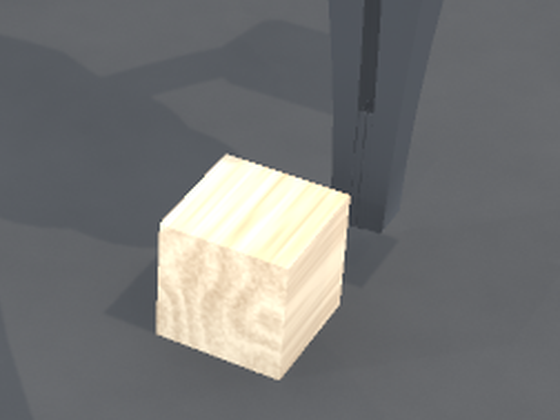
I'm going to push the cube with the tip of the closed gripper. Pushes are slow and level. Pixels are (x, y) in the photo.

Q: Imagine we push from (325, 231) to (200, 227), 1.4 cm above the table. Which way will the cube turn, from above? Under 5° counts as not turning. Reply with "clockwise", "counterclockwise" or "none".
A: counterclockwise
